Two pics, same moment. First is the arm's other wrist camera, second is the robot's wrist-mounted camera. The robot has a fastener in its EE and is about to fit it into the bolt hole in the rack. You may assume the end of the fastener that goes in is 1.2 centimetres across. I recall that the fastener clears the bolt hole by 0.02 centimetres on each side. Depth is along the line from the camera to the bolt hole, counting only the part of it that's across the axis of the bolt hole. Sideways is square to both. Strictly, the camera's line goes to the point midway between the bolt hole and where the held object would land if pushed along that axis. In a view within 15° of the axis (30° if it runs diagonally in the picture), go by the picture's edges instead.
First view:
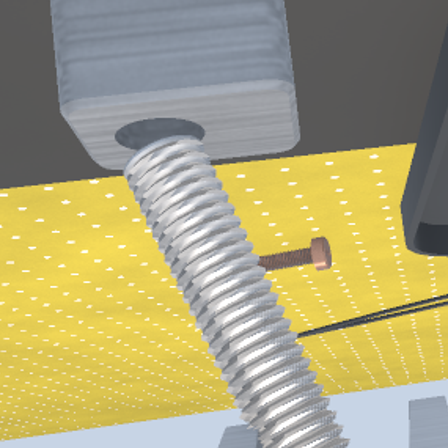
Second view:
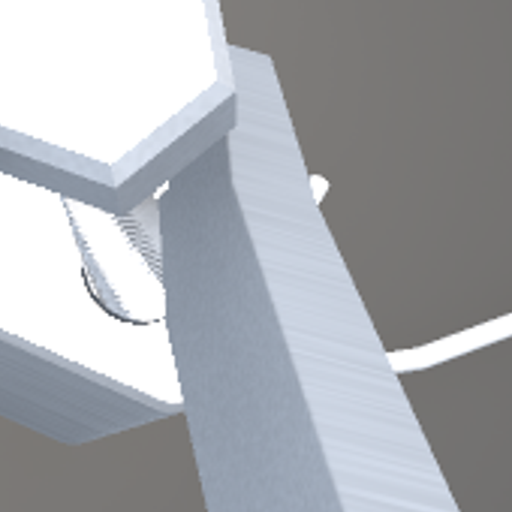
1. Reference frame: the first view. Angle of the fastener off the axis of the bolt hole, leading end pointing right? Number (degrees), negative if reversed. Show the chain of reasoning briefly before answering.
Leading end at x=161, y=157
30 mm back along its center line: x=254, y=346
If it were straight, that would be at x=184, y=369
The difference has a component of 72.1 px right
At about 7.55 px/mm, that's 72.1 / 7.55 = 9.5 mm
Its back end leans asin(9.5 / 30) = 18° that way, so its leading end points left
Answer: -18
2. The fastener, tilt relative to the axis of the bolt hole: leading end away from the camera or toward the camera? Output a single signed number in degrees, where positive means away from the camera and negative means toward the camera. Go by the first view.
+6
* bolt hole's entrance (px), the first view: x=160, y=135
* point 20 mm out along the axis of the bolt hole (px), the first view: x=174, y=274
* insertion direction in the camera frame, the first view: [-0.13, -0.98, 0.14]
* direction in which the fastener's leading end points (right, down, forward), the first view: [-0.45, -0.88, 0.16]
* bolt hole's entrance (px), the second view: x=138, y=264
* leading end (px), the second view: x=144, y=265
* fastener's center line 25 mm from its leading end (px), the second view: x=129, y=200
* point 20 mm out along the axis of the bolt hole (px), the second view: x=195, y=230
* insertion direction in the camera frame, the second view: [-0.26, 0.33, 0.91]
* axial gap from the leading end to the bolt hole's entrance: 3.4 mm
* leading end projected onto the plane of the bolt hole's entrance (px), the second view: x=135, y=270
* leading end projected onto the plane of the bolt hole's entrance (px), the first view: x=159, y=133
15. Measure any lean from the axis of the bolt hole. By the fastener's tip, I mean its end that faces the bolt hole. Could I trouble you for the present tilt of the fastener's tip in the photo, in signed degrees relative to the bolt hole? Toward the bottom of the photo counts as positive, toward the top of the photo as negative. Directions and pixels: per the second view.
+13°
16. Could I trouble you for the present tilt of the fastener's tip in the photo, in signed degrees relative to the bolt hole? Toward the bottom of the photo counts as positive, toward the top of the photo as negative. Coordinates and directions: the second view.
+13°
